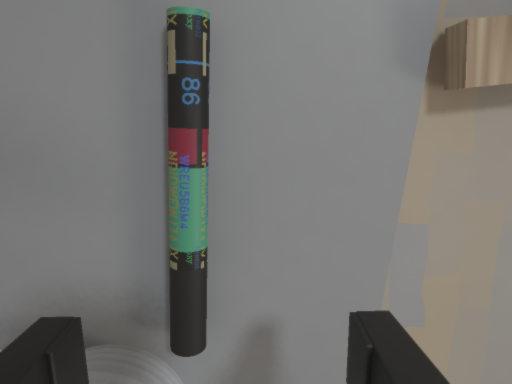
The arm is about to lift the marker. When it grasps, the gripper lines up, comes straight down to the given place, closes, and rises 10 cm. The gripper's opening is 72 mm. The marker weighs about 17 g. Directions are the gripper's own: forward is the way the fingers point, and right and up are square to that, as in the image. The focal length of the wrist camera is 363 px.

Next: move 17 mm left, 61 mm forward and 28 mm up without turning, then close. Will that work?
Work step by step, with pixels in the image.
Open fingertips: [102, 200] and [272, 198]
Their height above the table: 5 mm
Way in: clear.
The fingers overlap it by 11 mm from their tips.
Width at the pads: 16 mm
Once gripped, the pads press on it head-on.
Weight: about 17 g
Center of mass: [188, 196], 2 mm horizontally from the middle of where it's gripped
The pads can hold that.
Answer: Yes.
